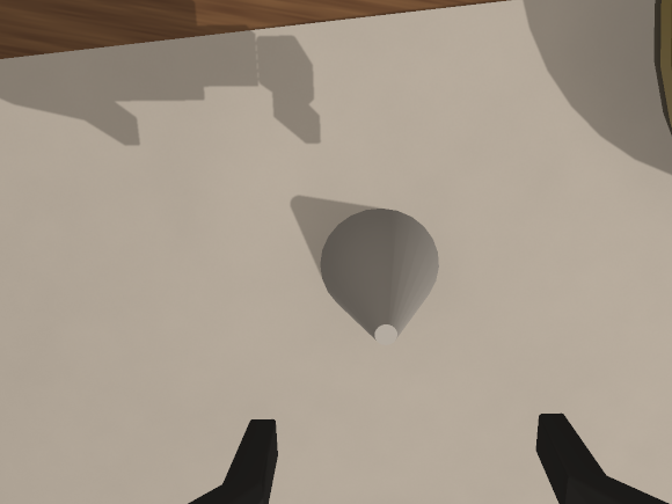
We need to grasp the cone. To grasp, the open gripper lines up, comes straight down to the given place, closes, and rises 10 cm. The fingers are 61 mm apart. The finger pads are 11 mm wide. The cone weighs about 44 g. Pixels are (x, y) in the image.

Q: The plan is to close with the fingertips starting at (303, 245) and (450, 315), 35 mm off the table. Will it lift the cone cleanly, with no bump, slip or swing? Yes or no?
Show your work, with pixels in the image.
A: Way in: clear.
The fingers overlap it by 29 mm from their tips.
Width at the pads: 26 mm
Once gripped, the pads press on it about 20° from head-on.
Weight: about 44 g
Center of mass: (381, 282), 5 mm horizontally from the middle of where it's gripped
The pads can hold that.
Answer: Yes
